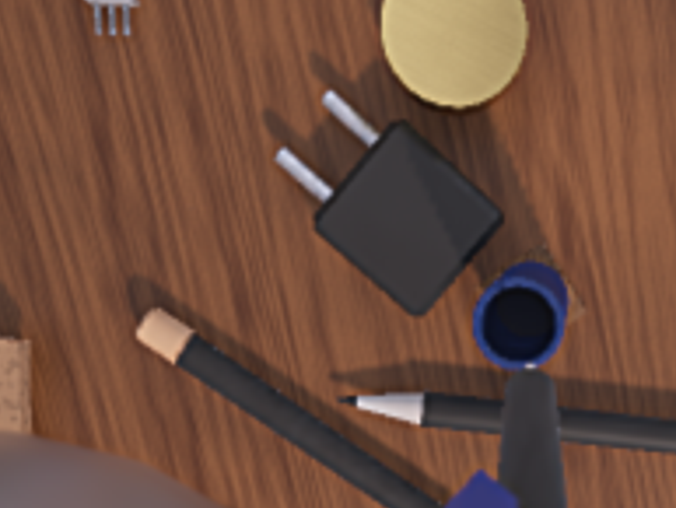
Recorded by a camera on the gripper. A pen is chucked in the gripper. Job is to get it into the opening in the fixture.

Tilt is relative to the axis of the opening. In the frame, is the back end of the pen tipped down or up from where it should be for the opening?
down
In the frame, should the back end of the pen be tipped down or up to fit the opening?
up
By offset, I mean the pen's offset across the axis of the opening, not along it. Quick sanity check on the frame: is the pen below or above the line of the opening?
Below
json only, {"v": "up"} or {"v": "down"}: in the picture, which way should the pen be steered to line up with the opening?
{"v": "up"}
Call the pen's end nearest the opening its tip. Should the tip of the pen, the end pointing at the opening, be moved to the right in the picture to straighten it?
Yes
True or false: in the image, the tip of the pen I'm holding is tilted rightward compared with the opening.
False
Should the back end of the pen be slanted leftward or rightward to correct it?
It should be slanted leftward.
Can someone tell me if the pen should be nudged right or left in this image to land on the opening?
It should be nudged left.
